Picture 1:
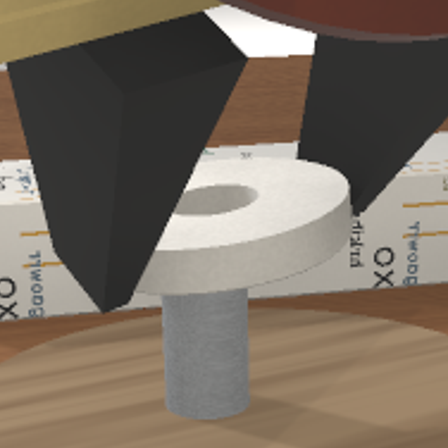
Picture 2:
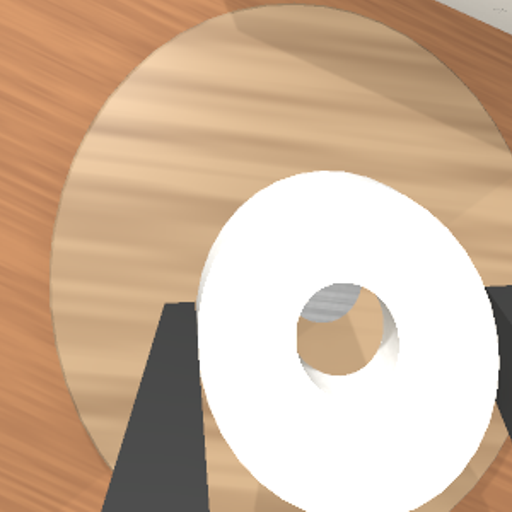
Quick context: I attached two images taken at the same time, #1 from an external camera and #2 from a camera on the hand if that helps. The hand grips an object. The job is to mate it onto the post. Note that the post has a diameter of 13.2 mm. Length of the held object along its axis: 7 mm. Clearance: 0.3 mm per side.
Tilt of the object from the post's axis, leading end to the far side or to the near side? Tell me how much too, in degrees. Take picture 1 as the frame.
4° to the far side

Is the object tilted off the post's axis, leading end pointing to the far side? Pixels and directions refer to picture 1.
Yes

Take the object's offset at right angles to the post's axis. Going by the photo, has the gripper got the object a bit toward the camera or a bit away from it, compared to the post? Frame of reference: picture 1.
A bit toward the camera, 3.7 mm.

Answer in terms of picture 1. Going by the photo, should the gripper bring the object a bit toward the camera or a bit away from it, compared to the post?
A bit away from the camera, 3.7 mm.

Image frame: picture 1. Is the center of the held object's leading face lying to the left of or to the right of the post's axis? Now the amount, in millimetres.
2.2 mm right

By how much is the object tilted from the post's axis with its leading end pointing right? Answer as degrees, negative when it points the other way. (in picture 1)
6

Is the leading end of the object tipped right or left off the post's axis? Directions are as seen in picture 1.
Right
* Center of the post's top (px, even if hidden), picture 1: (203, 272)
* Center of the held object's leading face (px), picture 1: (217, 242)
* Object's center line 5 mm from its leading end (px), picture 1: (213, 210)
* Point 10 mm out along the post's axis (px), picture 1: (201, 208)
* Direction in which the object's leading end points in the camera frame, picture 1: [0.12, 0.90, 0.41]
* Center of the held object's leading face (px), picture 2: (335, 320)
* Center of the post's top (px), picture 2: (321, 274)
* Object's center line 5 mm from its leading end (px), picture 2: (344, 335)
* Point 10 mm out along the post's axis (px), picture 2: (346, 297)
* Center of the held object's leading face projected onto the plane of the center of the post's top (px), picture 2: (321, 305)
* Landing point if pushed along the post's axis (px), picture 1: (218, 279)
